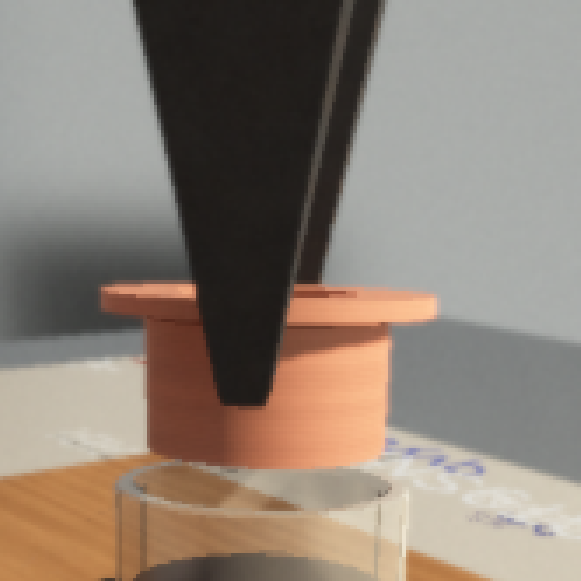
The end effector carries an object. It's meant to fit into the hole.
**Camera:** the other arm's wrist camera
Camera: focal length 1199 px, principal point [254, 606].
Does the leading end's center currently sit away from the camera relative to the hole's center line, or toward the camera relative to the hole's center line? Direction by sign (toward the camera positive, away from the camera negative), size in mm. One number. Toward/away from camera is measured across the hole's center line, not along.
0.0

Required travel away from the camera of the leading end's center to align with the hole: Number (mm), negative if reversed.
0.0

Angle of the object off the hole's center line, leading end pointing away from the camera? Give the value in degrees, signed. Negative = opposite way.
0

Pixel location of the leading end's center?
[265, 446]

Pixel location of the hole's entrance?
[261, 482]

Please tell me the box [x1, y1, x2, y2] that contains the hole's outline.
[140, 460, 382, 508]

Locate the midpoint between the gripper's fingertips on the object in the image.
[266, 383]

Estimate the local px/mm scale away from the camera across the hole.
1.8

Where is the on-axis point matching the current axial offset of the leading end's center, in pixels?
[262, 446]

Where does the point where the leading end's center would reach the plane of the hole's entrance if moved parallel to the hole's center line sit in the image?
[264, 482]
